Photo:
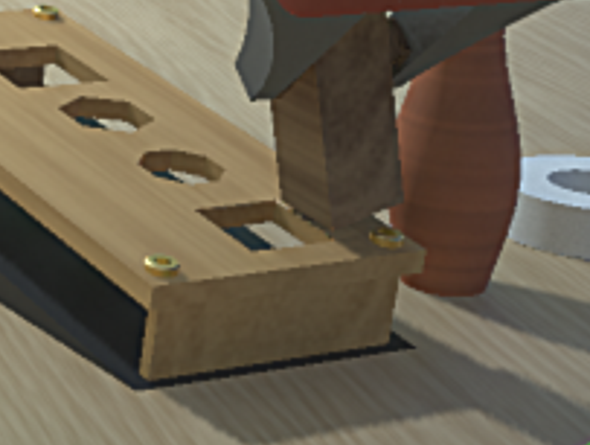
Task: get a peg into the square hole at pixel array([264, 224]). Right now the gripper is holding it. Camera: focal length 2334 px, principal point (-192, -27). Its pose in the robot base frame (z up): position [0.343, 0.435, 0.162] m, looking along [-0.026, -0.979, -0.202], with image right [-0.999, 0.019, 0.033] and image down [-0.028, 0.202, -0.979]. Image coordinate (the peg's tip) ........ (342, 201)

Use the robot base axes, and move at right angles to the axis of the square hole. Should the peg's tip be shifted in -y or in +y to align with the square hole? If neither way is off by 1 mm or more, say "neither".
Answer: +y
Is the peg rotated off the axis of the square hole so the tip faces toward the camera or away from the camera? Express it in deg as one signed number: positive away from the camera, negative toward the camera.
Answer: 7
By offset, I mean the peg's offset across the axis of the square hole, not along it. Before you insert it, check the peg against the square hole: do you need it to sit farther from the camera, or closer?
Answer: Closer
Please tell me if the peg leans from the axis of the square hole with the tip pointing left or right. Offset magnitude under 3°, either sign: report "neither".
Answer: Right
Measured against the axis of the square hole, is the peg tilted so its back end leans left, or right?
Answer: Left
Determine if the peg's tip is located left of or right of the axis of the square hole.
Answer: Right
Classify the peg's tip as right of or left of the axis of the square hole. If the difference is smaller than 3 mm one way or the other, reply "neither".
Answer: Right
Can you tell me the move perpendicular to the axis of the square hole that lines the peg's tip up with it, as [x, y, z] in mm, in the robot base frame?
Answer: [16.4, 6.1, 0.1]
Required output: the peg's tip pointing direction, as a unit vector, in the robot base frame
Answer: [-0.21, -0.16, -0.97]
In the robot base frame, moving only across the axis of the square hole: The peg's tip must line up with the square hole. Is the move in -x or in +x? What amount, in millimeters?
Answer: 16 mm +x
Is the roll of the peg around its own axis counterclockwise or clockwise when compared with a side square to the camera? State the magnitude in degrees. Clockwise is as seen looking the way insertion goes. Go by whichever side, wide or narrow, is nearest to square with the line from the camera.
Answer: 34° counterclockwise
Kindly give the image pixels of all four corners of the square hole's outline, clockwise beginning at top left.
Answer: (195, 209), (276, 200), (334, 240), (252, 251)
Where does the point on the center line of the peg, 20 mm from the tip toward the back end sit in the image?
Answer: (332, 111)
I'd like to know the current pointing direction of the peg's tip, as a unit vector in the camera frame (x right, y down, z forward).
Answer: [0.17, 0.92, 0.36]
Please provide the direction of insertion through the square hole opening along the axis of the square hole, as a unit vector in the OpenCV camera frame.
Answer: [-0.09, 0.95, 0.31]
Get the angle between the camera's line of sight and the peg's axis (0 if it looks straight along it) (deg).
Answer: 62
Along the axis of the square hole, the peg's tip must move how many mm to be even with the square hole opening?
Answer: 4 mm
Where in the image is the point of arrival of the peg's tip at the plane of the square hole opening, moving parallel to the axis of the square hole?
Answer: (339, 218)
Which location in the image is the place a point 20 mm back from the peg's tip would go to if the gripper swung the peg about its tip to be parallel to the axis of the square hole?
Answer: (357, 108)
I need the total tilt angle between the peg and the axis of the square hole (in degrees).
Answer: 15
